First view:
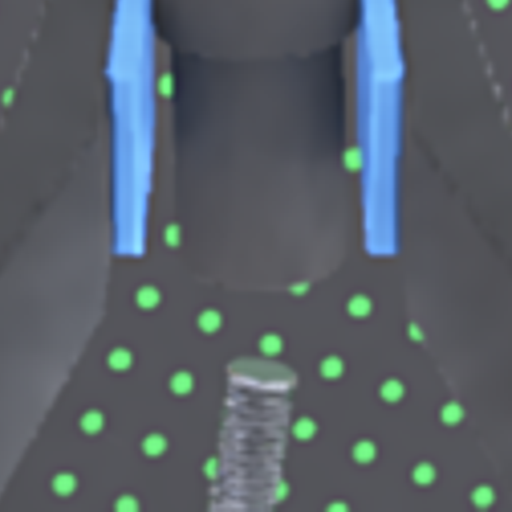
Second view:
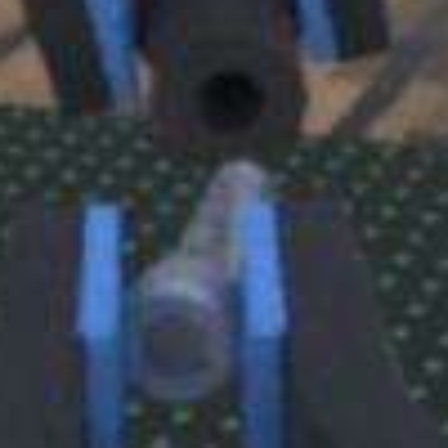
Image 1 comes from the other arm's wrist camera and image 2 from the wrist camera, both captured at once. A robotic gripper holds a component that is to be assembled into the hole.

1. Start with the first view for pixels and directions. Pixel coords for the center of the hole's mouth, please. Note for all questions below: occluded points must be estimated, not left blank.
x=262, y=251
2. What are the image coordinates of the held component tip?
x=263, y=370
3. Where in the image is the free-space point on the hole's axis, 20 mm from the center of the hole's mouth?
x=269, y=477
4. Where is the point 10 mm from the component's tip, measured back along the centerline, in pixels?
x=244, y=488
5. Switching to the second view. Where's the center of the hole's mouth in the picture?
x=230, y=102
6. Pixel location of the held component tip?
x=242, y=193
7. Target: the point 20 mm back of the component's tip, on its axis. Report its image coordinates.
x=204, y=281
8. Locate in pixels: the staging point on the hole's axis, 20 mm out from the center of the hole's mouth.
x=244, y=201
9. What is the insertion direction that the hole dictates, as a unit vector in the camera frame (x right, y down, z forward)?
[-0.03, -0.22, 0.98]
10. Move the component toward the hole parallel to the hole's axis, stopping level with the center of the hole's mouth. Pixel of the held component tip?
x=234, y=134
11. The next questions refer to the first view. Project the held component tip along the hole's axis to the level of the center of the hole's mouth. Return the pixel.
x=259, y=234
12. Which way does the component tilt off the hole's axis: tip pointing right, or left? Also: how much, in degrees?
11° right
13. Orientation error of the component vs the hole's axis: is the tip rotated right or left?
Right
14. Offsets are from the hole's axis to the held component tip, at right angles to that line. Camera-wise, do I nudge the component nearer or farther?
nearer
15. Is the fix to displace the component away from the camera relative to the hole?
No
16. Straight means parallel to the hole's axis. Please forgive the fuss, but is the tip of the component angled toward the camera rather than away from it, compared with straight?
No
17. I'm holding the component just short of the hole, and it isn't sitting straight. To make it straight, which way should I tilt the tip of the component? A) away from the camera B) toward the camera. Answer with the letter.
B
